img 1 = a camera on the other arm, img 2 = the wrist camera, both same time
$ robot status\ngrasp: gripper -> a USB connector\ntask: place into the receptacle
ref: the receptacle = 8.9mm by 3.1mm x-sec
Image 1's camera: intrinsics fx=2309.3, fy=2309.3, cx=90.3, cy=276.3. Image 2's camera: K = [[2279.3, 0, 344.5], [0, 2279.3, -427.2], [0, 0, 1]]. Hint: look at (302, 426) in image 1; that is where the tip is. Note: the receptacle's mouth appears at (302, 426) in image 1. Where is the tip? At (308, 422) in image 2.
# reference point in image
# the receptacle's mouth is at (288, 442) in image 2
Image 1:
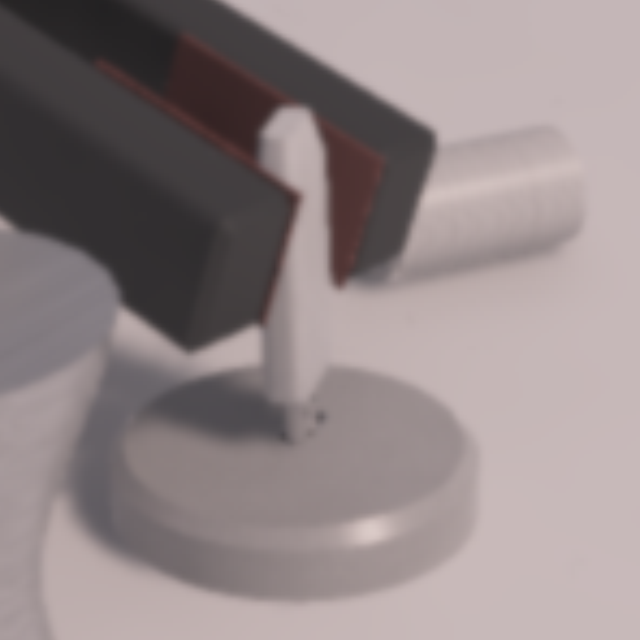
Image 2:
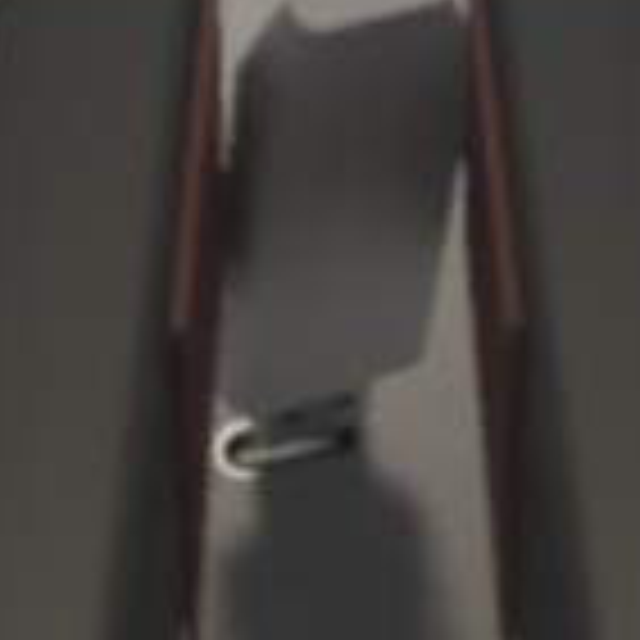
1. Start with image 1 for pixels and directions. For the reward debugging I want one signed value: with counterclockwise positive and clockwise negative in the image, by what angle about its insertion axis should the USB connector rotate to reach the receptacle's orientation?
-10°
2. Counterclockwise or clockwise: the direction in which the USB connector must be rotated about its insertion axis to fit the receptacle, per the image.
clockwise
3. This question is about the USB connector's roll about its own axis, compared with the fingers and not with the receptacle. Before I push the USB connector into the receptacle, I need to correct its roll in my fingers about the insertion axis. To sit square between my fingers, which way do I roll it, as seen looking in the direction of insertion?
Clockwise
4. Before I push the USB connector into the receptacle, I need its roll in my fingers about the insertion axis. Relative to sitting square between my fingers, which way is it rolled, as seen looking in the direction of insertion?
Counterclockwise
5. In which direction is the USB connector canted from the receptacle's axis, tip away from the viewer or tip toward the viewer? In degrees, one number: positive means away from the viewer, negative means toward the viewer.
2
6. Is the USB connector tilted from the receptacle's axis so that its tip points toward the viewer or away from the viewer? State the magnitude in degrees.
Away, 2°
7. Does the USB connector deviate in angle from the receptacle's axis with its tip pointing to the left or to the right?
Right
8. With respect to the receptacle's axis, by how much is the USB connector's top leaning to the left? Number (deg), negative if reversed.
2
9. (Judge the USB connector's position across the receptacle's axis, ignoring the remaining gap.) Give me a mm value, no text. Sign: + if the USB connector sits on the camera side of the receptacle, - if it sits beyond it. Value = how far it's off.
1.6
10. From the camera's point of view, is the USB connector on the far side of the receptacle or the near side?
The near side
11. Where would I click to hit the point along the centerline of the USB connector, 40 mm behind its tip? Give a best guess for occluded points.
(286, 130)
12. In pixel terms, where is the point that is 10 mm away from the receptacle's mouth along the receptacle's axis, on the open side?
(301, 355)
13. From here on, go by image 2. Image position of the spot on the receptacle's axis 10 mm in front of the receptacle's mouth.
(292, 351)
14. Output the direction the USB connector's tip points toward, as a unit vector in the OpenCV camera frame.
[-0.09, 0.80, 0.60]
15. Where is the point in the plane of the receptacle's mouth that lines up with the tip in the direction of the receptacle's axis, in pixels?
(308, 430)
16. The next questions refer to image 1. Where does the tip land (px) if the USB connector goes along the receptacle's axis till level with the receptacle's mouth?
(302, 432)
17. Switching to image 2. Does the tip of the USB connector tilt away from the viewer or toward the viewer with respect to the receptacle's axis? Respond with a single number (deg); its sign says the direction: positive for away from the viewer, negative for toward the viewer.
0
